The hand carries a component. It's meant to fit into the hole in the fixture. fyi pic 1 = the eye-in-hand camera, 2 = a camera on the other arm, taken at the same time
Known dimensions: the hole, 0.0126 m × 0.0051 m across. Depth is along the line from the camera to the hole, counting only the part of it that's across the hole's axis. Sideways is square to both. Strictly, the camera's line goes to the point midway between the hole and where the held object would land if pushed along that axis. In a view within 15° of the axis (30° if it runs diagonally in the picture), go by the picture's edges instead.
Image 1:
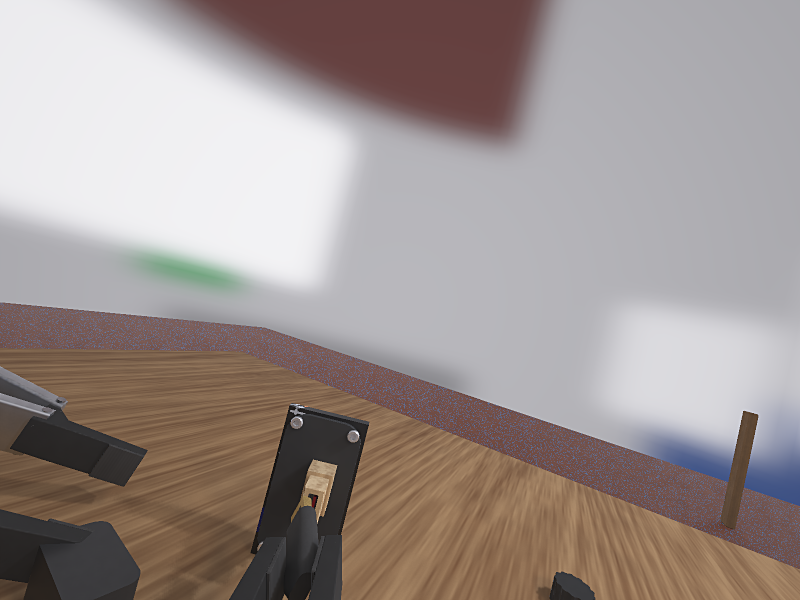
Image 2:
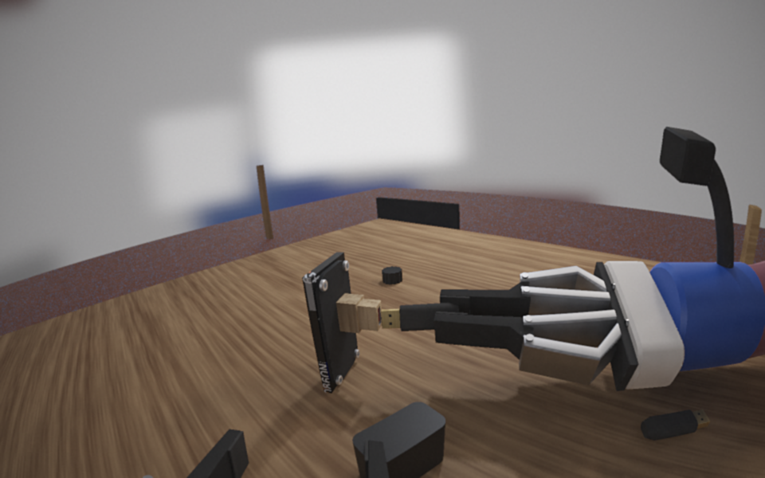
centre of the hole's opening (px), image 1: (310, 506)
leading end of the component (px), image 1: (301, 507)
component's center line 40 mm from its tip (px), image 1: (301, 568)
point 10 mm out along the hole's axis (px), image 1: (306, 518)
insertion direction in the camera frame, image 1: [-0.04, 0.03, 1.00]
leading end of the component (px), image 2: (381, 319)
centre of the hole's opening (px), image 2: (379, 315)
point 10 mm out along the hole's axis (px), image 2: (394, 317)
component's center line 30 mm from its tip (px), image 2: (428, 316)
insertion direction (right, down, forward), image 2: [-0.95, -0.01, 0.31]
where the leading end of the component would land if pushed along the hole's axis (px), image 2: (377, 318)
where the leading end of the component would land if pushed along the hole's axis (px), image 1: (302, 504)
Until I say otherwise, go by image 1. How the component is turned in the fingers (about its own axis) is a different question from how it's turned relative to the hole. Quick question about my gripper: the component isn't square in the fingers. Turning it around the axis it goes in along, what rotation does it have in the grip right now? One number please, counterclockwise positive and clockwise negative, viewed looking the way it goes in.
-31°
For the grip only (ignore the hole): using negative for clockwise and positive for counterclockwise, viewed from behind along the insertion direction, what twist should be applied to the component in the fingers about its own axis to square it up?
31°
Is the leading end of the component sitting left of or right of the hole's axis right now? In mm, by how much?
left, 4.2 mm
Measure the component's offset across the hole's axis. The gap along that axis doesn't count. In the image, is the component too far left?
Yes
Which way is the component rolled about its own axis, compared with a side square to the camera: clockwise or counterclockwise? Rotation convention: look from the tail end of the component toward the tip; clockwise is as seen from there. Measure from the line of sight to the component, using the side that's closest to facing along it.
clockwise
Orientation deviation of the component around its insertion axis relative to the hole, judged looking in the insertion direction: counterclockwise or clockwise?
clockwise
